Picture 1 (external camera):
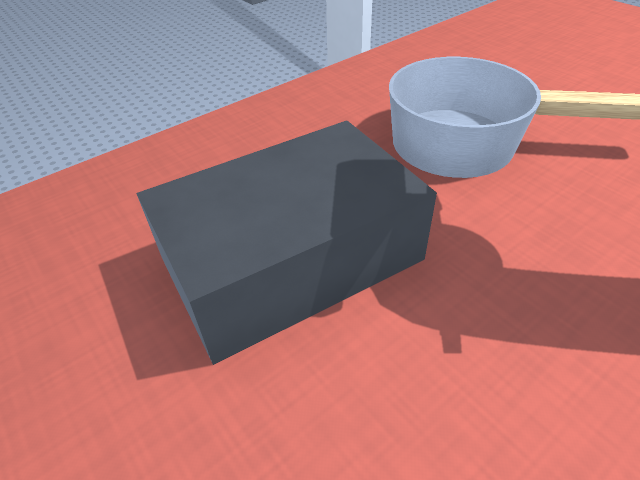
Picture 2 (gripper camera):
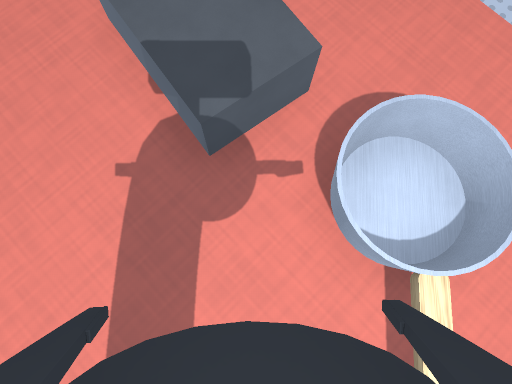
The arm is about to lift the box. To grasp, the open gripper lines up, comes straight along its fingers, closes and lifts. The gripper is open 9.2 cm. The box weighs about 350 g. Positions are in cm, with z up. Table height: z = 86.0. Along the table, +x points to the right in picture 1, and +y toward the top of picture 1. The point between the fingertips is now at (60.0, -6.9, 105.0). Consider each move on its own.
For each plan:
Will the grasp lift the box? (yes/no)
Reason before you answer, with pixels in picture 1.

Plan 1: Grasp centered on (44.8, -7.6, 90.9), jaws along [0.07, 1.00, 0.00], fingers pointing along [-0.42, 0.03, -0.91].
Open fingertips: (396, 245) and (392, 164)
Their height above the table: 4.9 cm
Way in: clear.
The fingers overlap it by 2.2 cm from their tips.
They meet a corner or a slope.
That's too steep for friction to hold.
Answer: no

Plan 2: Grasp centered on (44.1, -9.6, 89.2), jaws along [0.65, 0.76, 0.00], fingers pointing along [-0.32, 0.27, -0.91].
Open fingertips: (348, 273) and (419, 204)
Their height above the table: 3.2 cm
Way in: clear.
The fingers overlap it by 4.1 cm from their tips.
They meet a corner or a slope.
That's too steep for friction to hold.
Answer: no
